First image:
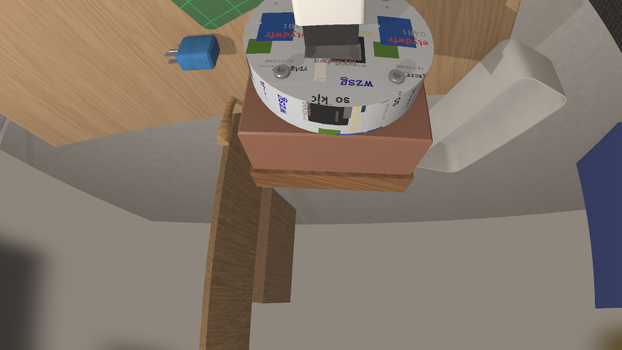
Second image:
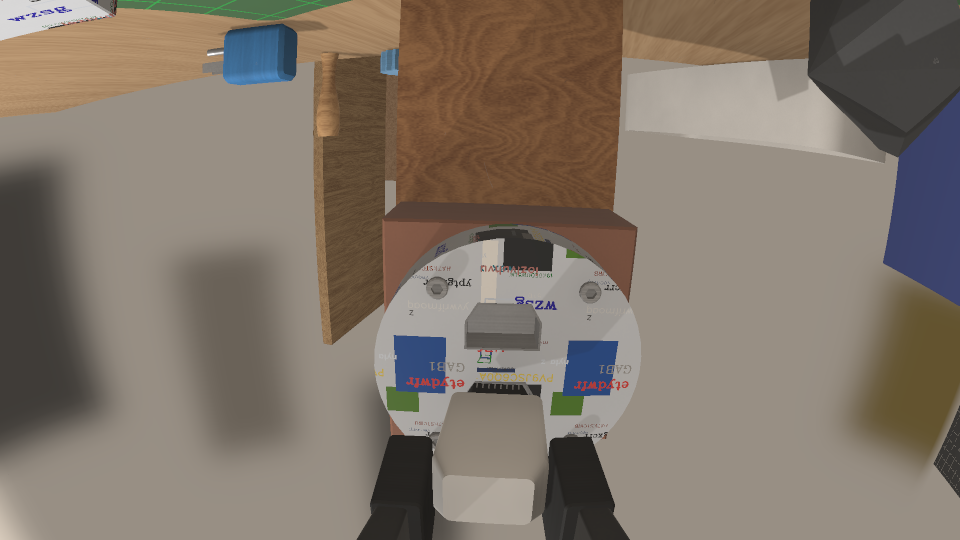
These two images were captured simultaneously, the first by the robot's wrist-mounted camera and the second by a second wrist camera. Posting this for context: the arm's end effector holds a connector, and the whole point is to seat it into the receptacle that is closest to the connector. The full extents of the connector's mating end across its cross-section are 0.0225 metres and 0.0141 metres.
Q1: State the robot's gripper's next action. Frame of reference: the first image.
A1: Tilt the connector's tail end 5 degrees to the right and 6 degrees toward the viewer, pivoting on its tip. Move the connector 1 mm to the right and 2 mm toward the viewer. Then guide it straight in.
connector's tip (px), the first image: [331, 36]
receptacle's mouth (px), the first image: [333, 45]
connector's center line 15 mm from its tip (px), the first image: [330, 7]
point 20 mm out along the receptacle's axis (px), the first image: [334, 11]
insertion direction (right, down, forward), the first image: [0.02, 0.37, 0.93]
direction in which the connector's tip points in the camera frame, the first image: [0.09, 0.47, 0.88]
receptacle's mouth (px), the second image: [499, 402]
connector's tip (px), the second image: [497, 403]
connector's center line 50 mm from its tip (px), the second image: [488, 491]
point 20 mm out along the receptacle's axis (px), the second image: [501, 436]
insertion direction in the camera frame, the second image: [0.00, -0.28, 0.96]
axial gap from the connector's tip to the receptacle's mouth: 4 mm
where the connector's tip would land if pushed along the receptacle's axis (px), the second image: [497, 396]
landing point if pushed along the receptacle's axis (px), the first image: [331, 42]
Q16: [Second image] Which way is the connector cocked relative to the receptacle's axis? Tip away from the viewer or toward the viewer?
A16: away
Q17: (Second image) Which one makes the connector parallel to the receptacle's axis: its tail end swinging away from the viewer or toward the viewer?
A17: away
